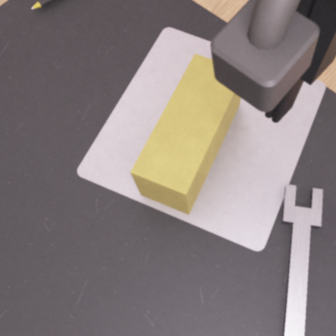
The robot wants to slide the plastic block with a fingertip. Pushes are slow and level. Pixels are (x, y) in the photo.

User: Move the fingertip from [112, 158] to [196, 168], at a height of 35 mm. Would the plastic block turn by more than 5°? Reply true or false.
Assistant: true
